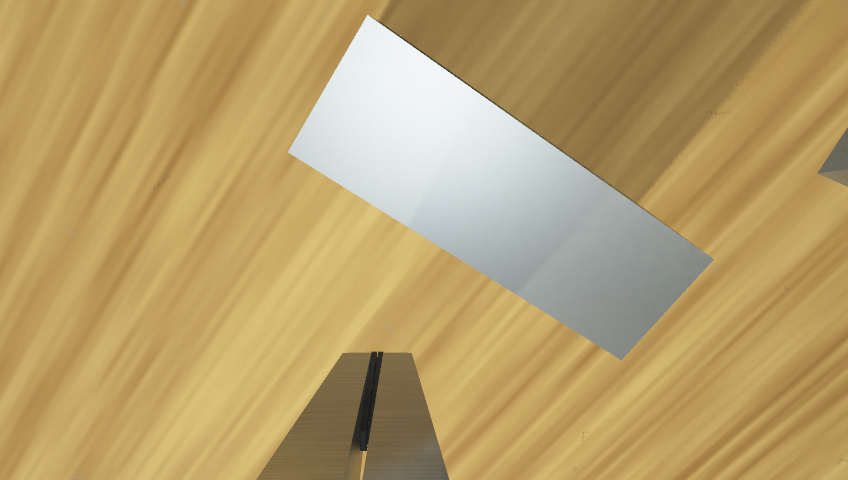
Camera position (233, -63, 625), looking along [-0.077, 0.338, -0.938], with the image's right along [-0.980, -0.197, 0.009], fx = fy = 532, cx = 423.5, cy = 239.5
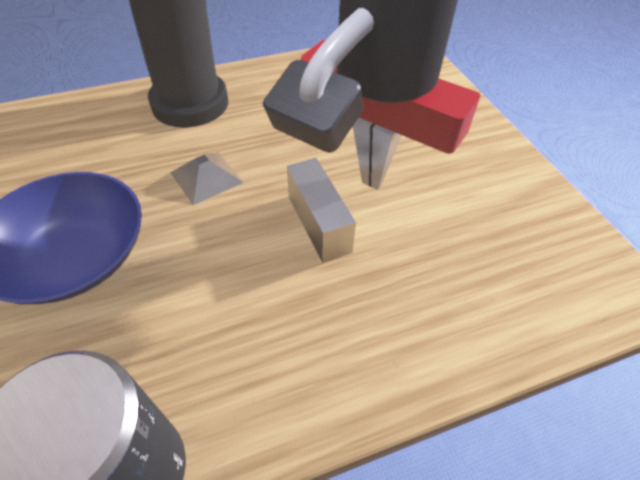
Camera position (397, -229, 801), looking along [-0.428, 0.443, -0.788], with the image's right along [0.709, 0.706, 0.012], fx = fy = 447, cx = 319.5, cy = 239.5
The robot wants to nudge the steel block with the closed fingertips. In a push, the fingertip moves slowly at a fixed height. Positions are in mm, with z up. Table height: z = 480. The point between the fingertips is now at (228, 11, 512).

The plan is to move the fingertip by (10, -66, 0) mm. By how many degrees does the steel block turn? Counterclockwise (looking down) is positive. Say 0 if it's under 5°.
-32

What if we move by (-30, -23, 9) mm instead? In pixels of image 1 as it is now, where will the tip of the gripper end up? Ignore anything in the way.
(527, 316)

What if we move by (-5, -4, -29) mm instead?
(402, 295)

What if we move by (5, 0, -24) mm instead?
(365, 310)
